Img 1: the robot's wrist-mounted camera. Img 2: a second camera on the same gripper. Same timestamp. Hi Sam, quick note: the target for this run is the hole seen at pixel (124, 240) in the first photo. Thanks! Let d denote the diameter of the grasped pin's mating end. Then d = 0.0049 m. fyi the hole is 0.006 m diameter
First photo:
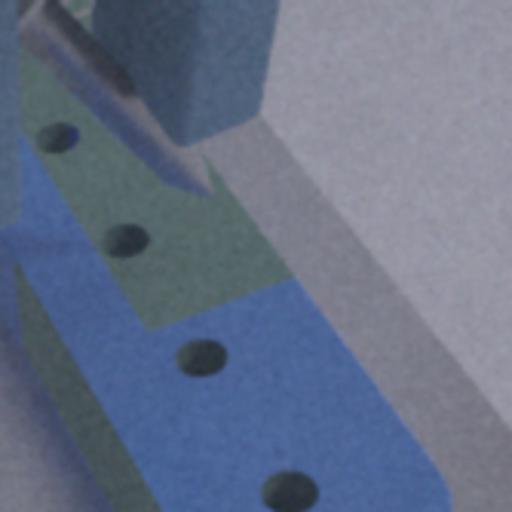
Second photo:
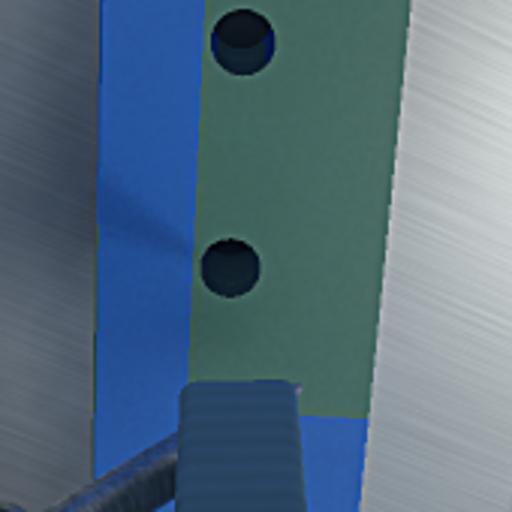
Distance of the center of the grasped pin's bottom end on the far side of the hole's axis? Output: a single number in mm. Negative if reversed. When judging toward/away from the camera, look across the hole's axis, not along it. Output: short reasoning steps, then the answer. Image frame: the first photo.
The first photo: leading end at (211, 195), hole at (124, 240)
The second photo: leading end at (299, 387), hole at (230, 268)
Let g be the gap along the axis, d the offset away from the first photo's camera, and s the offset to the right in the first photo
s ≈ 9.8 mm
In the first photo it looks 4.2 mm out along the axis: 0.74 g + 0.67 d - 0.03 s = 4.2
In the second photo it looks 11.2 mm out along the axis: 0.3 g - 0.83 d + 0.47 s = 11.2
Solving: g = 10.0 mm, d = -4.3 mm
Final answer: -4.3

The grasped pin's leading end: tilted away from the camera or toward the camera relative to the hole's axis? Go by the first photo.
away
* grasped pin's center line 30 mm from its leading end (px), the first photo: (70, 52)
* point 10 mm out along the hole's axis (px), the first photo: (124, 172)
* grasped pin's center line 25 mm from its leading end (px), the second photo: (140, 486)
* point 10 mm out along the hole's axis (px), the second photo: (230, 301)
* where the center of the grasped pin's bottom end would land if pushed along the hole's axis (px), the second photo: (295, 350)
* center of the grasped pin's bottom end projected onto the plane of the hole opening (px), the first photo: (206, 263)
